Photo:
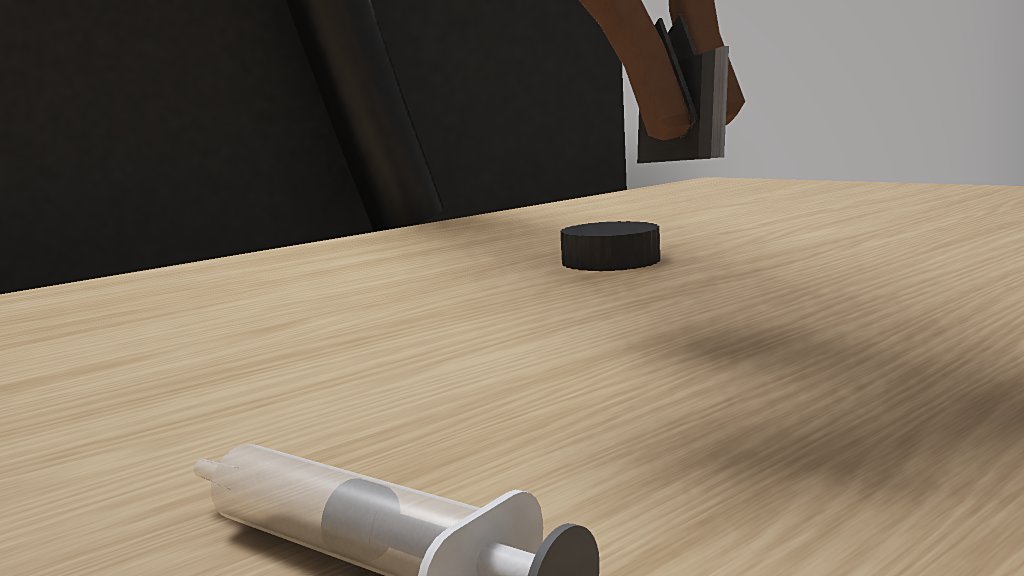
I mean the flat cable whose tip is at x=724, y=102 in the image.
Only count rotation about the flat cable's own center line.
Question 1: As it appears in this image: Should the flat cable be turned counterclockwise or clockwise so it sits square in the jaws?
Counterclockwise
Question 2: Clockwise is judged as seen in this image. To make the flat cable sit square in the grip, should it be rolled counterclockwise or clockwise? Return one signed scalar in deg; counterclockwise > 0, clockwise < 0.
+14
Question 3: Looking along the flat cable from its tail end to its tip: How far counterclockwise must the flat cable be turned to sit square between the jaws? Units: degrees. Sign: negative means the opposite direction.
-14
